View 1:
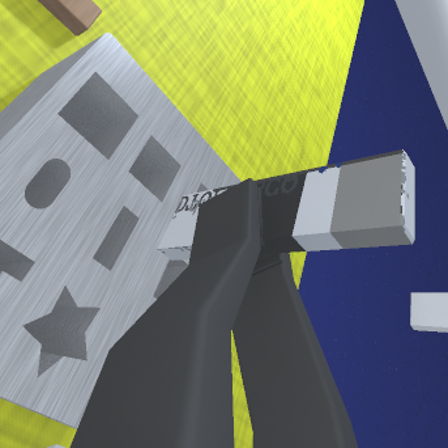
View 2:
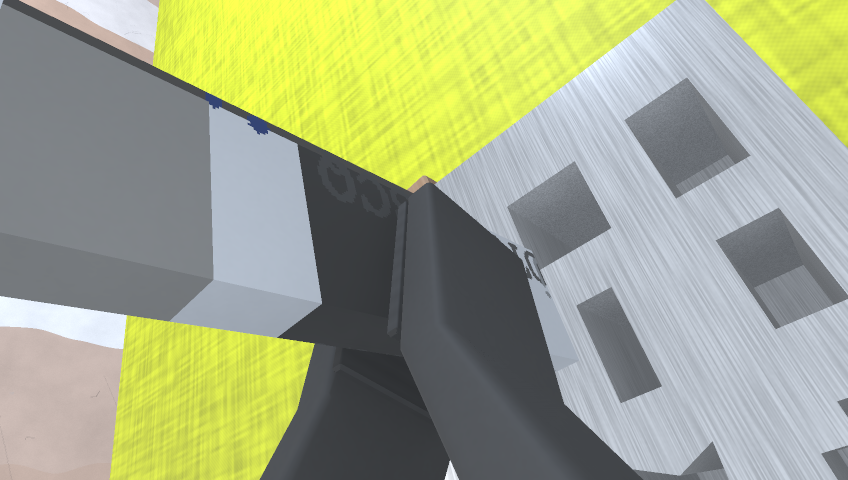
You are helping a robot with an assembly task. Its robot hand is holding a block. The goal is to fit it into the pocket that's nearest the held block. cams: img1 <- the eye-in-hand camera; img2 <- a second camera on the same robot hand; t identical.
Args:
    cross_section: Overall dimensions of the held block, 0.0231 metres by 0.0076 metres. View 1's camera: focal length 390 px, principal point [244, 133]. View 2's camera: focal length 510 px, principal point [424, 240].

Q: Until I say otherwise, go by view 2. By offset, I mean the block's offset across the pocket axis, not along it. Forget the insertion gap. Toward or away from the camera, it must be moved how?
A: Toward the camera
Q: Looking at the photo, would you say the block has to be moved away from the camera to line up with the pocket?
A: No
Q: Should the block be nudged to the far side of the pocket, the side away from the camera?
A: No
